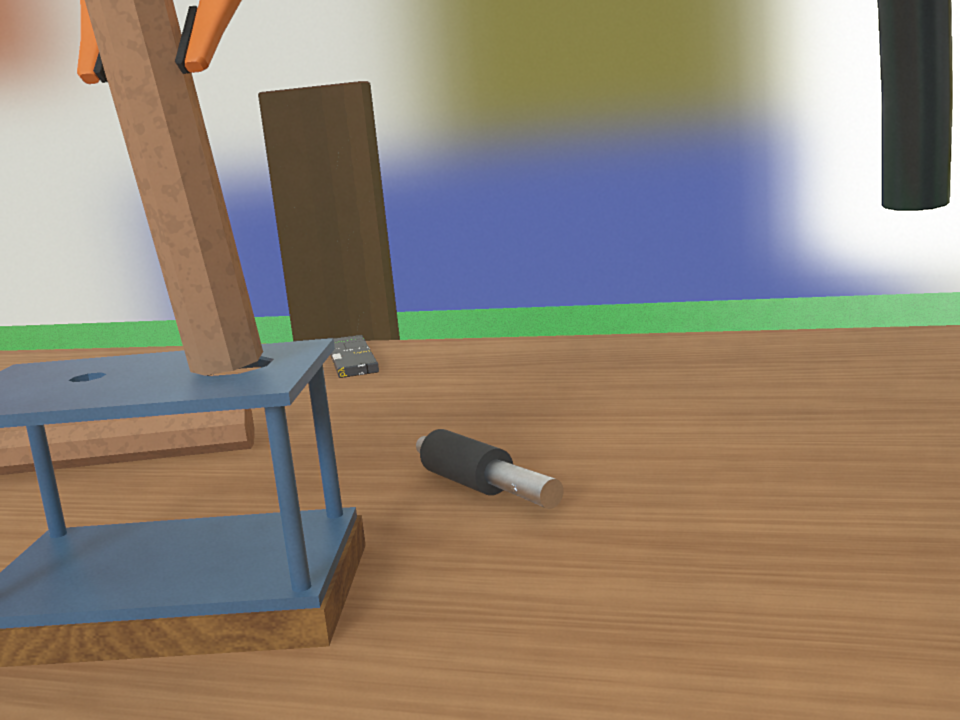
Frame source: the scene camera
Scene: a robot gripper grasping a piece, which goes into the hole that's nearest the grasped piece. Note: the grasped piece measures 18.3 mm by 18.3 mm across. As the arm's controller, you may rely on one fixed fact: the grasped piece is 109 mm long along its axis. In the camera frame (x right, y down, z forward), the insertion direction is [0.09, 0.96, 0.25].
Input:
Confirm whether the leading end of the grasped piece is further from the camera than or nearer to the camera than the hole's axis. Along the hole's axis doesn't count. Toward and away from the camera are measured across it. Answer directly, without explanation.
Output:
Nearer

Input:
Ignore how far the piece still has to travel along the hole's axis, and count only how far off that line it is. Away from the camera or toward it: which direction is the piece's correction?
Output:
Away from the camera.

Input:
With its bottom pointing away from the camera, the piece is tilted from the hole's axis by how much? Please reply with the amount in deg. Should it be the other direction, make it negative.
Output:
3.4

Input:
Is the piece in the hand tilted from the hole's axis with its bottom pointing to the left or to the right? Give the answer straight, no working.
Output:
Right

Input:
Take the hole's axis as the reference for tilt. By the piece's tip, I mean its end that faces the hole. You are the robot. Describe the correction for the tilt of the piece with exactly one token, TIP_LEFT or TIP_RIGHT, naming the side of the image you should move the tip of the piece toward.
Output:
TIP_LEFT
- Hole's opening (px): [234, 365]
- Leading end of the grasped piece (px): [227, 361]
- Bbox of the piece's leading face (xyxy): [191, 349, 262, 374]
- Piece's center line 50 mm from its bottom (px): [177, 176]
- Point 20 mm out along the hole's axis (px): [223, 293]
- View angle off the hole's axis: 77.5 deg
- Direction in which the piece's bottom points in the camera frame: [0.17, 0.93, 0.33]
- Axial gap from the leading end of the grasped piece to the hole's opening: 2 mm
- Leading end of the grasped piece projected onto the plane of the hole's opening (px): [228, 369]
